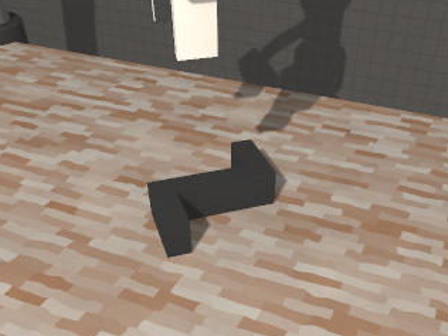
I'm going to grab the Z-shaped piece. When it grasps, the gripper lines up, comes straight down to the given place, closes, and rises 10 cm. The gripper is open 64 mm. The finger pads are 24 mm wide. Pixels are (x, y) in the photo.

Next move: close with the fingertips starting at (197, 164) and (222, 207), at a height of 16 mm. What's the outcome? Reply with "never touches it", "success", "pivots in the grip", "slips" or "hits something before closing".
success
